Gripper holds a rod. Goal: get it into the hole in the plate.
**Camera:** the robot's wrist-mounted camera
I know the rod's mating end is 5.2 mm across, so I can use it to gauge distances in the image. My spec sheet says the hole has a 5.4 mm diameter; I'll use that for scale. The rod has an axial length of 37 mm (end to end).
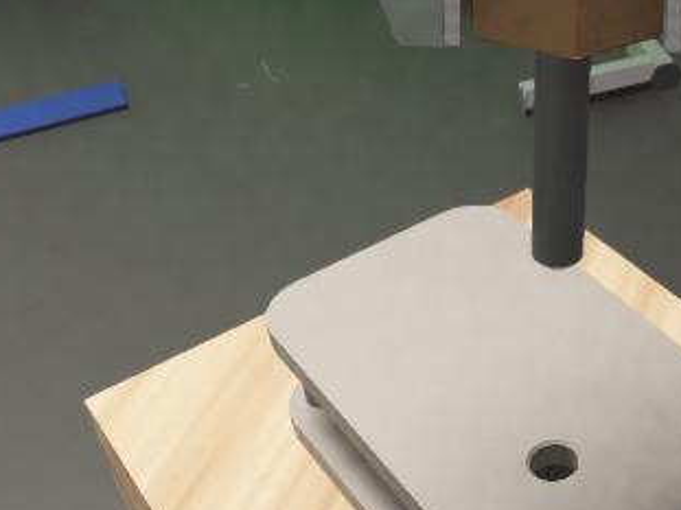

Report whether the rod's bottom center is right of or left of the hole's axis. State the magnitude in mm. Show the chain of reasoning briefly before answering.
Bottom at (557, 261), hole at (553, 460)
Gap along the axis ≈ 27.7 mm
Pushed straight in, it lands at (575, 457)
Its miss has a component of 22.0 px right
Scale that way ≈ 9.03 px/mm
Offset = 22.0 / 9.03 = 2.4 mm
So: 2.4 mm right
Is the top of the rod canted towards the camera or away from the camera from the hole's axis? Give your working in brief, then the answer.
Bottom at (557, 261)
20 mm back along its center line: (562, 75)
If it were straight, that would be at (540, 86)
The difference has a component of 10.4 px away from the camera
At about 5.53 px/mm, that's 10.4 / 5.53 = 1.9 mm
Its top leans asin(1.9 / 20) = 5° that way, so its bottom points towards the camera
So: Away
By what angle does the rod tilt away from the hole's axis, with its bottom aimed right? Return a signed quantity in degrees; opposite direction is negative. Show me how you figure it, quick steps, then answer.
Bottom at (557, 261)
20 mm back along its center line: (562, 75)
If it were straight, that would be at (540, 86)
The difference has a component of 22.7 px right
At about 11.02 px/mm, that's 22.7 / 11.02 = 2.1 mm
Its top leans asin(2.1 / 20) = 6° that way, so its bottom points left
So: -6
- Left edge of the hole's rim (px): (529, 462)
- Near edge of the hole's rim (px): (555, 478)
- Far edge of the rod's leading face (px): (555, 252)
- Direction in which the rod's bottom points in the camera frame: [-0.03, 0.89, 0.46]
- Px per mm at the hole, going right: 9.0
